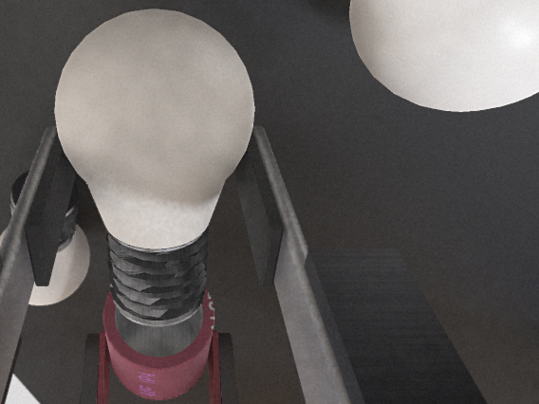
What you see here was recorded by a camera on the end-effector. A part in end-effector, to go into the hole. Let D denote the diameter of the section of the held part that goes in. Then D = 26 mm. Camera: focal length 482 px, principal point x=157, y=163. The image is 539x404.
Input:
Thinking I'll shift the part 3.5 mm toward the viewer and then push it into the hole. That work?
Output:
Not yet. That move goes the wrong way. Tilt the part's rear end 18 deg toward the viewer, pivoting on its leading end. Move the part 3.5 mm away from the viewer. Then guide it straight in.
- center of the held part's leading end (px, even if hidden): x=158, y=292
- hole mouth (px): x=158, y=312
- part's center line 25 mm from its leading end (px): x=156, y=218
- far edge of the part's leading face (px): x=158, y=263
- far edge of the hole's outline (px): x=158, y=273
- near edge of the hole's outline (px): x=159, y=356
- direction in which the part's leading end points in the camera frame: [0.02, 0.87, 0.49]
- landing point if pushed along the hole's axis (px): x=158, y=323
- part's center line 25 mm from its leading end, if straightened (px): x=158, y=242
